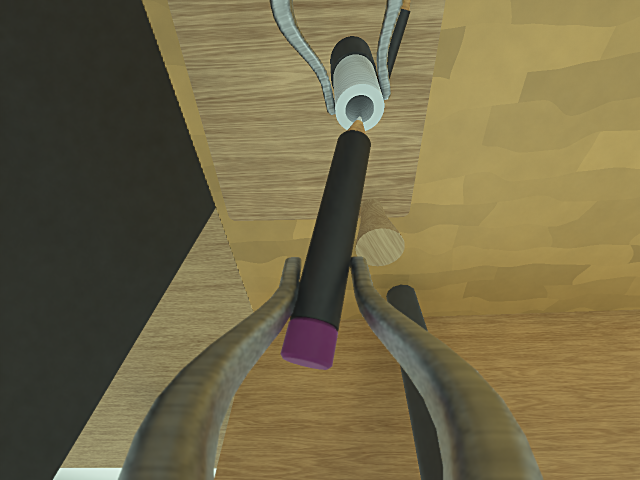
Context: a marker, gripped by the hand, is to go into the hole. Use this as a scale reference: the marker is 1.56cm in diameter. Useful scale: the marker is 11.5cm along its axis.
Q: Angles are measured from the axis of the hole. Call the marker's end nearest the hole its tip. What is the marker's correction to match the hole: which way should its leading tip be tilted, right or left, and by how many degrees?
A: Left, 14 degrees
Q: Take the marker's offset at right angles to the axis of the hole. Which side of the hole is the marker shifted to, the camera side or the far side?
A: The camera side, 9 mm.
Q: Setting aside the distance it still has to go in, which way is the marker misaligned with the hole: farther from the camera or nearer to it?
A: Nearer
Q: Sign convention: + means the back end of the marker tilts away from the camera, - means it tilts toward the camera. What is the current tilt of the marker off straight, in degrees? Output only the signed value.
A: +6
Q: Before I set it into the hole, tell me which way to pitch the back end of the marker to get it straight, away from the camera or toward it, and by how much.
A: Toward the camera by 6°
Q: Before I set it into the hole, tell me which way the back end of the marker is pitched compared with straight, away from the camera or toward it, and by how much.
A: Away from the camera by 6°
